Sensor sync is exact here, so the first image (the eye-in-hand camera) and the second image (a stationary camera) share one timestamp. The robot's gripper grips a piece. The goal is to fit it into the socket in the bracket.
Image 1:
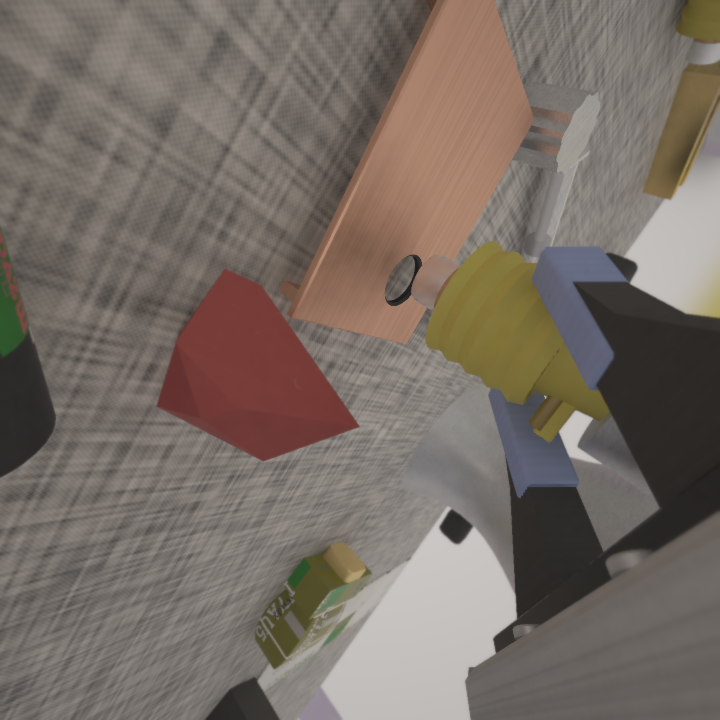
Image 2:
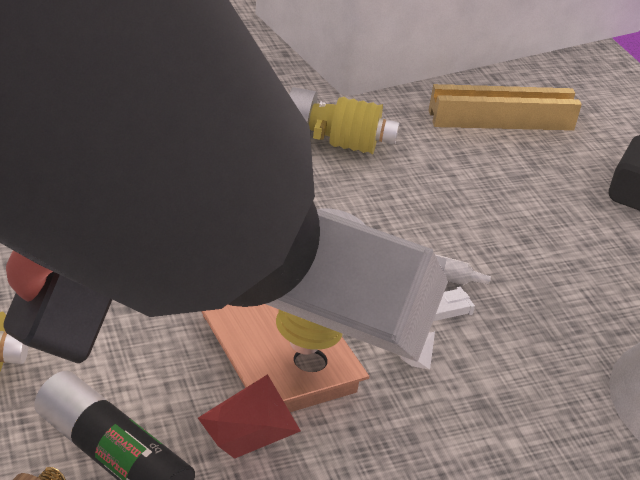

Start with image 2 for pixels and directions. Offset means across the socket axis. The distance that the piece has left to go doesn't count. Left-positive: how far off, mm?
3.6 mm
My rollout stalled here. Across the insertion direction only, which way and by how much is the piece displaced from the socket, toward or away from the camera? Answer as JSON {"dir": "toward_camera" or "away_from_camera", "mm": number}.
{"dir": "away_from_camera", "mm": 2.1}
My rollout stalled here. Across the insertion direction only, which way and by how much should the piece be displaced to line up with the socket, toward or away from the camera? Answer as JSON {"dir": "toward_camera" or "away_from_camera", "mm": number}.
{"dir": "toward_camera", "mm": 2.1}
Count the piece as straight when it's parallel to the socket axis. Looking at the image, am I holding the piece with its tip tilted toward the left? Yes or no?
Yes
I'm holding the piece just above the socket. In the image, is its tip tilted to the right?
No
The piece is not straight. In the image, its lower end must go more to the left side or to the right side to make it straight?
right
